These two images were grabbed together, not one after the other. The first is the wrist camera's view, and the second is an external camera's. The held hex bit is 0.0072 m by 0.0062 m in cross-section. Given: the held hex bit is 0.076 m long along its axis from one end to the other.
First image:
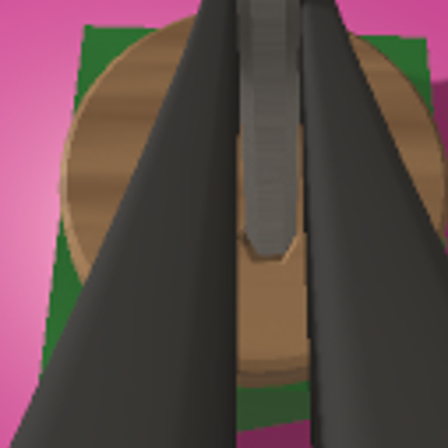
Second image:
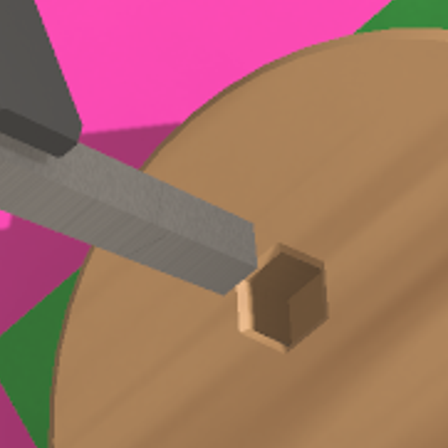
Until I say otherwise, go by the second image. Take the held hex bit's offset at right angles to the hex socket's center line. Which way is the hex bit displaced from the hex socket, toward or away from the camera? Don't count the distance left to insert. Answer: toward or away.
away
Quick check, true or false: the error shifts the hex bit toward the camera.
False
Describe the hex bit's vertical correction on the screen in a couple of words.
Move it down
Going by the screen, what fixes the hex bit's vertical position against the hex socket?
Bring it lower
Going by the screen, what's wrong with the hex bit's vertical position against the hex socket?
It's high
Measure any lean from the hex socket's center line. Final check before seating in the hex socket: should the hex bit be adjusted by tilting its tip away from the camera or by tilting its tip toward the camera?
It should be adjusted by tilting its tip 8° toward the camera.
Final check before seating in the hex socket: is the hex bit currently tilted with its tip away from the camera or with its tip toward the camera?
It is tilted with its tip 8° away from the camera.
